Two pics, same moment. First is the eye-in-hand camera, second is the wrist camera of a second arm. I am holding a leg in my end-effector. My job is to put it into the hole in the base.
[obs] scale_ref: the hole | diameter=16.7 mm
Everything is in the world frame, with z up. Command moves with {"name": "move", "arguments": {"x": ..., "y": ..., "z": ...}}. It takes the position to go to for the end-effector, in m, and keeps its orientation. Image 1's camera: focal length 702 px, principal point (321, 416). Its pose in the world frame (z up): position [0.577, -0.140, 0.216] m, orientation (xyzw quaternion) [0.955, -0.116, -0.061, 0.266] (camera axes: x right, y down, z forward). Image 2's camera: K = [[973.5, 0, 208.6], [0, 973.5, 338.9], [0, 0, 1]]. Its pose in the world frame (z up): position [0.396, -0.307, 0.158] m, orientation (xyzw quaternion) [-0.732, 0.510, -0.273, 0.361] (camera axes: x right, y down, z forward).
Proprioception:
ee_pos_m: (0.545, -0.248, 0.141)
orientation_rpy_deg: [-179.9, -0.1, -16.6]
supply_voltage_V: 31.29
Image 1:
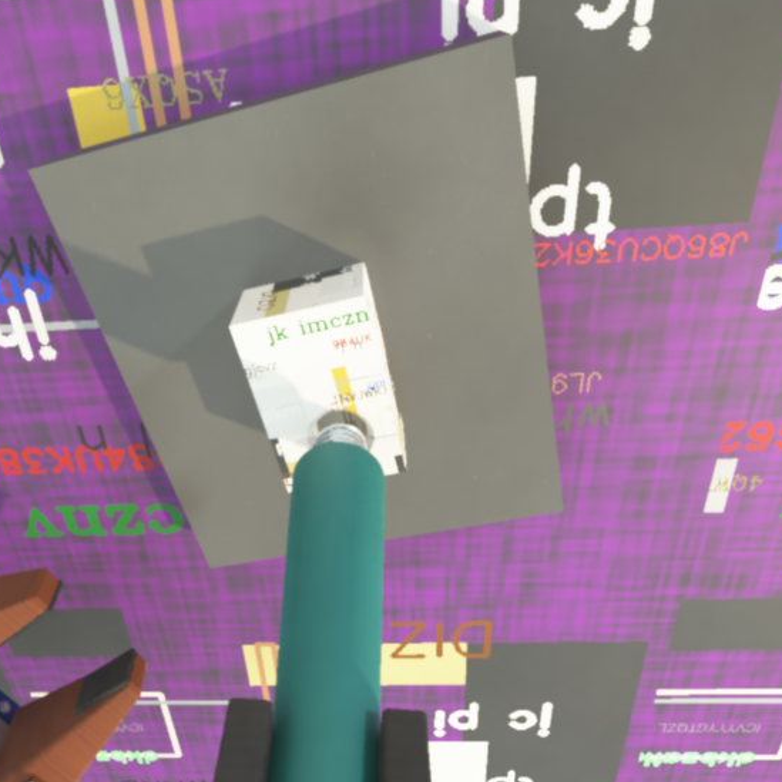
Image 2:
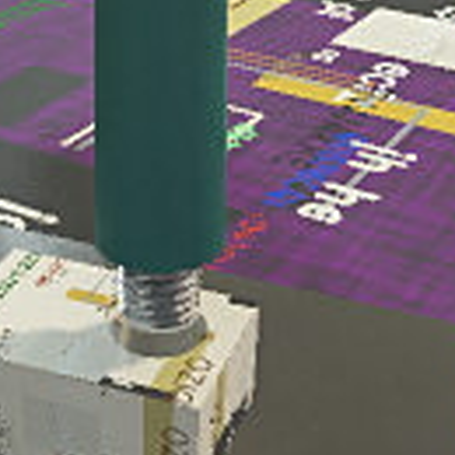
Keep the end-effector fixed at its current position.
{"name": "move", "arguments": {"x": 0.545, "y": -0.248, "z": 0.141}}

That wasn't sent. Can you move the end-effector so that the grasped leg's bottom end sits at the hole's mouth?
{"name": "move", "arguments": {"x": 0.545, "y": -0.248, "z": 0.137}}
